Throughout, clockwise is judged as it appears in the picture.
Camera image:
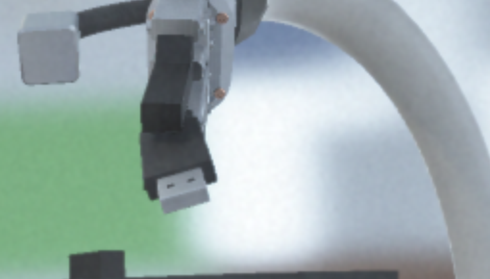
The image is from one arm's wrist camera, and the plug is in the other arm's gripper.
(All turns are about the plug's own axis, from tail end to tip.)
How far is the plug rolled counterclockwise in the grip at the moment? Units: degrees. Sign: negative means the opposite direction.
15.3
